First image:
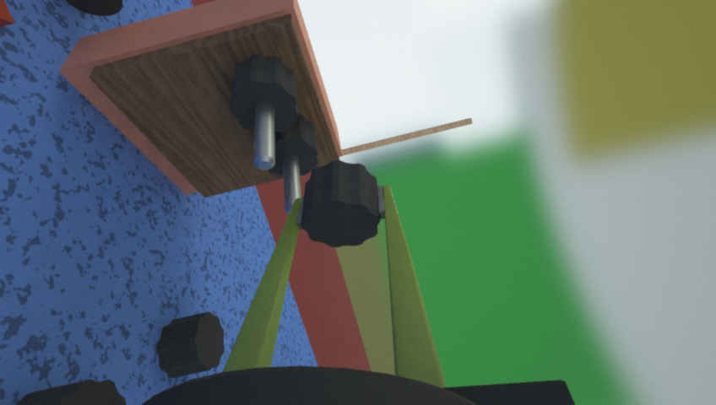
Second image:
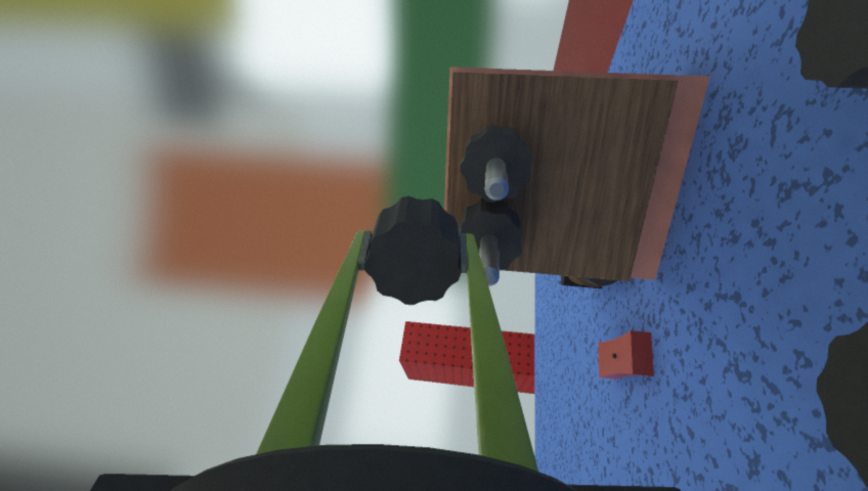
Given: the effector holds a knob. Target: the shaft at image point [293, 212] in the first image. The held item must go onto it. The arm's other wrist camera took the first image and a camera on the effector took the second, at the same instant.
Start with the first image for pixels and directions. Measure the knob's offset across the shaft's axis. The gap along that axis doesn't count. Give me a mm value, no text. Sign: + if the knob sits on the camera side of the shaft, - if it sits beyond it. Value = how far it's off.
21.9
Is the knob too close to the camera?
Yes.
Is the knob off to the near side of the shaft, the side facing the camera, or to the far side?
near
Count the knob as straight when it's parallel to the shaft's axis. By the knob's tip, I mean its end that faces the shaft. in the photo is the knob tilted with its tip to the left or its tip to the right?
right
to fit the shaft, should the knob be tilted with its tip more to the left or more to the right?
left
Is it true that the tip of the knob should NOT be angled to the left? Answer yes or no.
no
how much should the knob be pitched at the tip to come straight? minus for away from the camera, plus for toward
+3°
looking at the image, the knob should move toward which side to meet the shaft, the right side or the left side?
the left side
